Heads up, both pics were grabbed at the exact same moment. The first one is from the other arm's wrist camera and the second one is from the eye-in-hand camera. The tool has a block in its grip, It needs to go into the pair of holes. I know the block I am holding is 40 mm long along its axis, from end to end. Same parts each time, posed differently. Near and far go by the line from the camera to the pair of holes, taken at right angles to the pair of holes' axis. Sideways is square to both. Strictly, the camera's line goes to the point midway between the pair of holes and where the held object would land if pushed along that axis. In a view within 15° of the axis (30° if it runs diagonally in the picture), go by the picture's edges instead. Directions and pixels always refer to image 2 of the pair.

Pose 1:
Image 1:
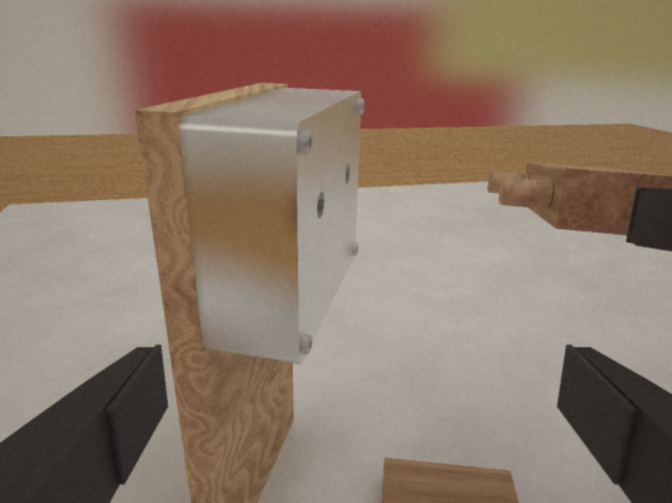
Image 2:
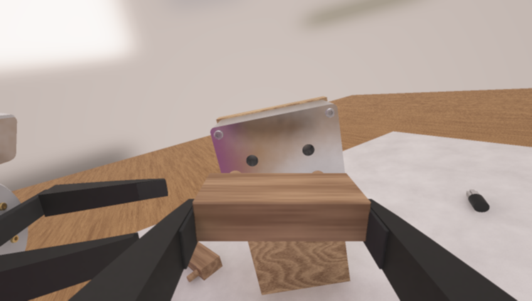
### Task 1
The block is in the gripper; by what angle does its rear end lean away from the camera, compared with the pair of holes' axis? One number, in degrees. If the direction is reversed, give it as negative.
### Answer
0

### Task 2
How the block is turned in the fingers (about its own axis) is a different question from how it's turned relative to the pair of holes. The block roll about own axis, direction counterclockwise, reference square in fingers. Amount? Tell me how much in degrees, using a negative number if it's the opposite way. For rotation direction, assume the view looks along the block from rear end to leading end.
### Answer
0

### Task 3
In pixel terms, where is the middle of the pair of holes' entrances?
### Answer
[280, 155]

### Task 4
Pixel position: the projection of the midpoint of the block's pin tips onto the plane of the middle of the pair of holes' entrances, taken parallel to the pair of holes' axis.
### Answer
[273, 148]

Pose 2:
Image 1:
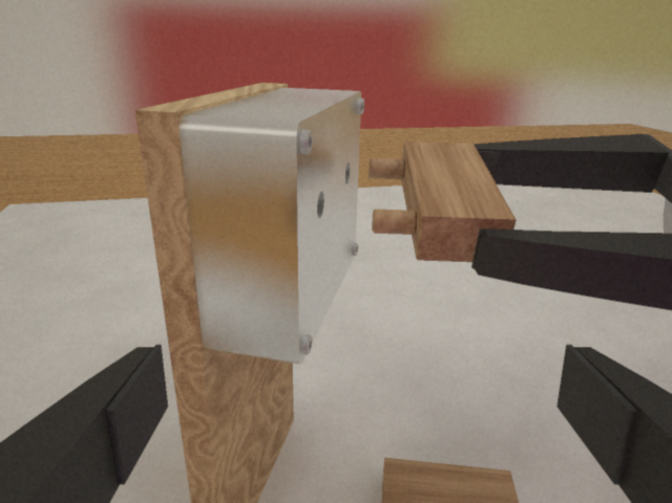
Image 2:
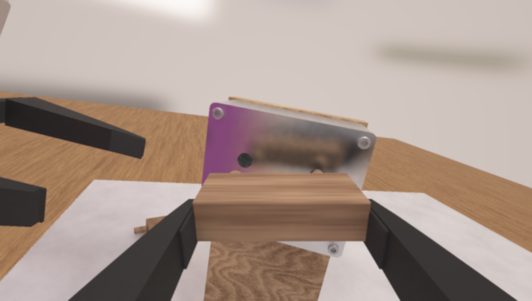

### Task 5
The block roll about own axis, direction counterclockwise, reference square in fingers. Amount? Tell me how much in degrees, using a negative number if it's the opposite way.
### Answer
0

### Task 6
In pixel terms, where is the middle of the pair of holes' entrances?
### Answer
[280, 168]

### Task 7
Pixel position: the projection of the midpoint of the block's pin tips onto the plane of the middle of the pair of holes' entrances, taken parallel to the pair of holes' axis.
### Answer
[280, 169]

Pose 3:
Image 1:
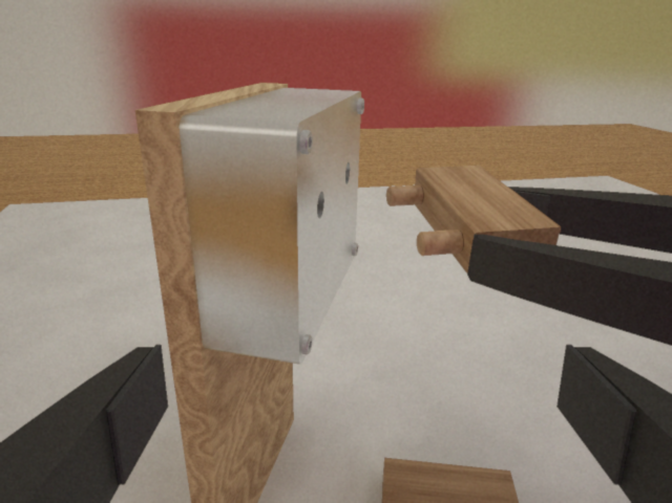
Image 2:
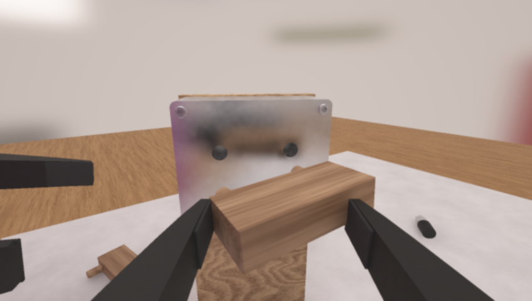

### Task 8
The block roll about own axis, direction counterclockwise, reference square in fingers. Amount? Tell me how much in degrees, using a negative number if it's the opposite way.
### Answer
5

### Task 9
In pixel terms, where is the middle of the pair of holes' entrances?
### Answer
[255, 151]

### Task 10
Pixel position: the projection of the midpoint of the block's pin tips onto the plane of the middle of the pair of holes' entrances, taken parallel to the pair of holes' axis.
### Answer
[256, 166]

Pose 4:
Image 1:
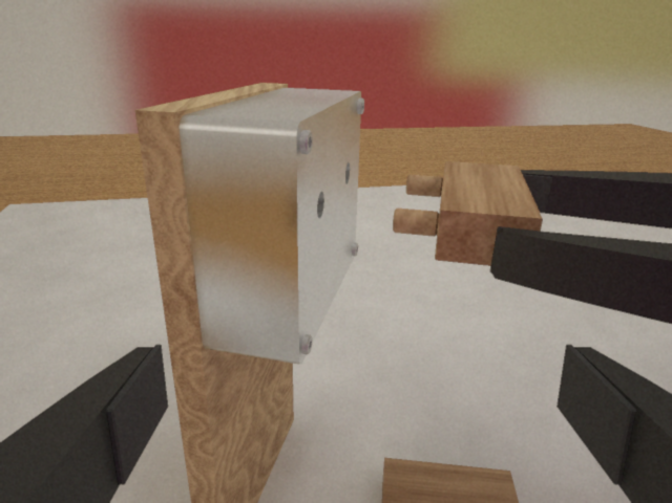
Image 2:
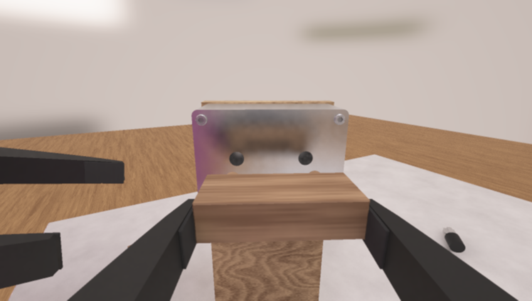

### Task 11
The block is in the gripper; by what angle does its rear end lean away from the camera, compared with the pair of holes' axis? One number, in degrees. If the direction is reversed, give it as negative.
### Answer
-1

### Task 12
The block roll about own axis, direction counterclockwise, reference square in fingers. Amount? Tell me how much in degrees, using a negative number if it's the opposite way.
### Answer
0

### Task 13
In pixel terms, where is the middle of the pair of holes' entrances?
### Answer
[271, 158]

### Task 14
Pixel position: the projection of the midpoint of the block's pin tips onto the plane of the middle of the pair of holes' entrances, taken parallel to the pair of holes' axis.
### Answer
[271, 162]

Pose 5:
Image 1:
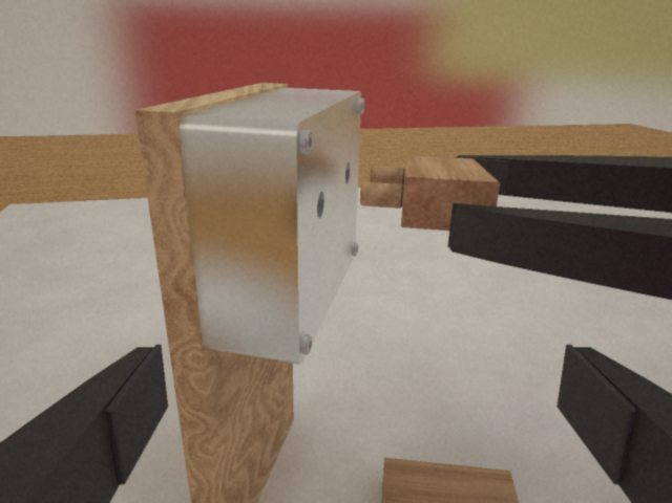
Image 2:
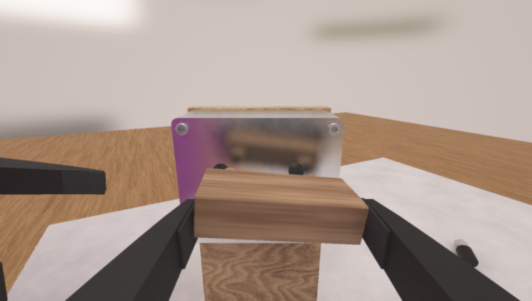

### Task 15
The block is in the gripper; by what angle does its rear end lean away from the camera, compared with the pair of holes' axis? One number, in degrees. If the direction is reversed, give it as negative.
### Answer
0

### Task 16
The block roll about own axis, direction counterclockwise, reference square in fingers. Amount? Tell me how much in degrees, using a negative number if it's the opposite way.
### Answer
-6

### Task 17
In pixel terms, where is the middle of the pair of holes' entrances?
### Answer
[258, 171]

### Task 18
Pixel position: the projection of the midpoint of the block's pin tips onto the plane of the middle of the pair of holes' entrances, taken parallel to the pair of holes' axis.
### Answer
[270, 170]

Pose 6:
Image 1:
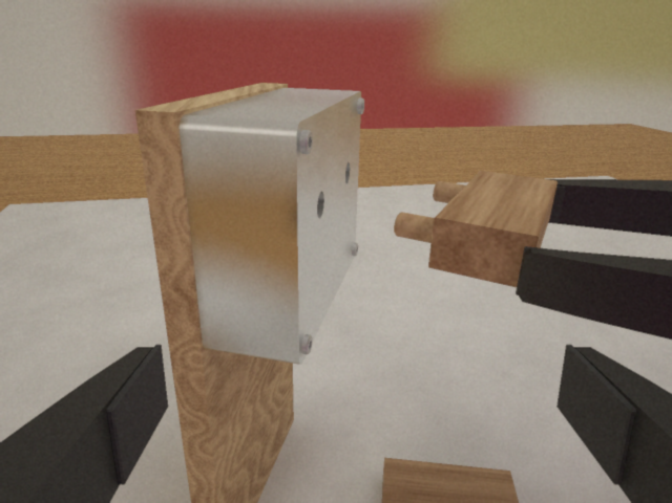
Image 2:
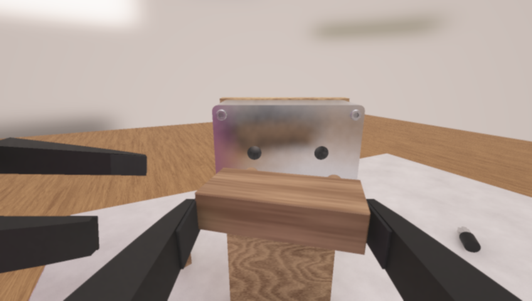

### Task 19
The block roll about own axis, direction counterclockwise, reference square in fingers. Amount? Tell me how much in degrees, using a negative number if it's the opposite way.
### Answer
0

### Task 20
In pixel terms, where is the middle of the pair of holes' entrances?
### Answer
[287, 153]

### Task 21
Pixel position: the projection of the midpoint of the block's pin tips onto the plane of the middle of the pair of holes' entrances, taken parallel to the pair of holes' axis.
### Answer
[286, 158]
